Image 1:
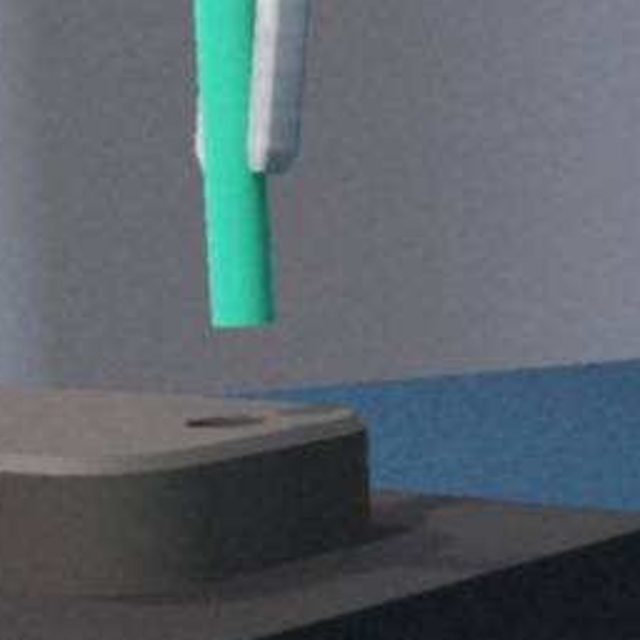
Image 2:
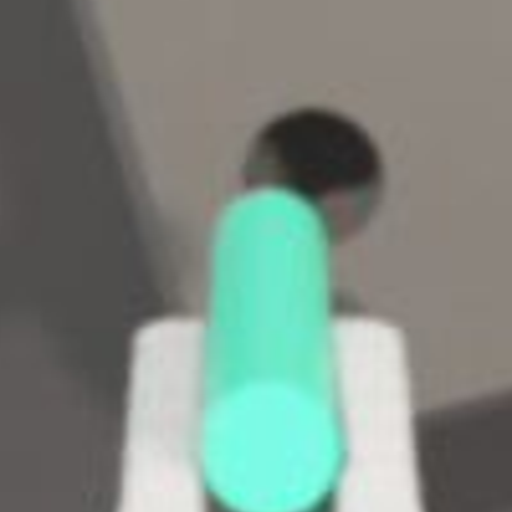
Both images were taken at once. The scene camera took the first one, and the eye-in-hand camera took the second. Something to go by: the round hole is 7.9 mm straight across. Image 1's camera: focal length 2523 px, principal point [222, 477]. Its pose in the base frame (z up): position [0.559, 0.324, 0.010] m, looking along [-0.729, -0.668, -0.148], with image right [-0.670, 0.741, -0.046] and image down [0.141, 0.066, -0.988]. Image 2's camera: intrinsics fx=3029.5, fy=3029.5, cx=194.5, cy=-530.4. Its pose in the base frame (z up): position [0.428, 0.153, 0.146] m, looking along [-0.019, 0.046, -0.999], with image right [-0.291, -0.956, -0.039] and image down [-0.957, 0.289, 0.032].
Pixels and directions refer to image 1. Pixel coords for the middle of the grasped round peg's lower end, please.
[243, 323]

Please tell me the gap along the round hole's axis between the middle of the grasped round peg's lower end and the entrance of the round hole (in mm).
9.3 mm

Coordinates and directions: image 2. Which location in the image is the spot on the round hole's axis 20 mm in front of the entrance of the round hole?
[313, 287]

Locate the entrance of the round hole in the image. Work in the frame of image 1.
[226, 422]

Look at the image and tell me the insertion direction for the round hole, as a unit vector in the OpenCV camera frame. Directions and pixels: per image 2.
[0.04, -0.03, 1.00]

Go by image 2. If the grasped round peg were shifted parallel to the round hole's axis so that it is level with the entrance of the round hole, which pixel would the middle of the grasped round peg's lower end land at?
[271, 196]

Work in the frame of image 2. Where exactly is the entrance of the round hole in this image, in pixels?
[312, 178]

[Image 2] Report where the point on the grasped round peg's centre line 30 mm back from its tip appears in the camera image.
[269, 447]

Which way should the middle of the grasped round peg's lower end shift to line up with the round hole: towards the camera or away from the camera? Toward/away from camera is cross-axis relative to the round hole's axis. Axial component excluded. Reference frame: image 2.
towards

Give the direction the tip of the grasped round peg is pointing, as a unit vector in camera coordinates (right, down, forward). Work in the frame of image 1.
[0.06, 0.99, 0.14]

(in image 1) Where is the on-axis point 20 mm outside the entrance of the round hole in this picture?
[216, 207]

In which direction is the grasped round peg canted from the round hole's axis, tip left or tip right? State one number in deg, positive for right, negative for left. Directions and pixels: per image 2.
-1

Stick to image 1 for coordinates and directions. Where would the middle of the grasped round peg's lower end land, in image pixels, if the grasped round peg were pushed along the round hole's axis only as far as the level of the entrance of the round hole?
[248, 423]

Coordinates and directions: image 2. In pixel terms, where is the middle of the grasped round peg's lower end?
[269, 244]

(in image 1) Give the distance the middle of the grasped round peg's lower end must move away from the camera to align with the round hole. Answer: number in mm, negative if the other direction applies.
+1.4

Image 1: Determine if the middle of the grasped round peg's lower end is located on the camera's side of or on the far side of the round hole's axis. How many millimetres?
camera's side, 1.4 mm
